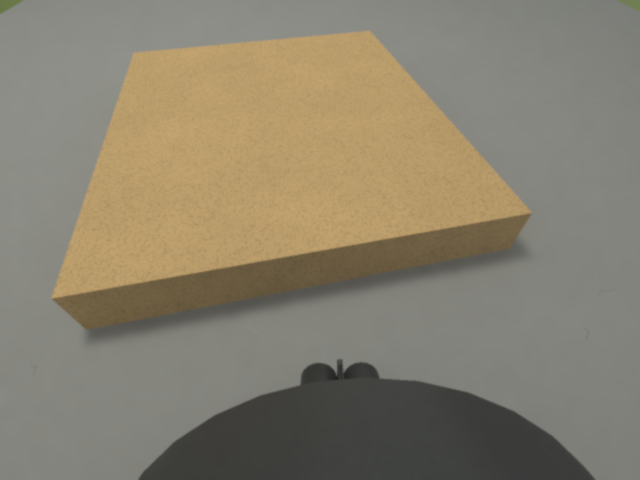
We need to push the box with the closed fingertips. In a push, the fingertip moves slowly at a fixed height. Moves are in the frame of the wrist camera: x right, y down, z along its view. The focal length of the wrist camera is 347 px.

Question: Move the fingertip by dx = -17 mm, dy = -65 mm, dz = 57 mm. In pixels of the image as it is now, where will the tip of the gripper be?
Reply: (298, 199)

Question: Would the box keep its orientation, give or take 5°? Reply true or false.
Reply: true
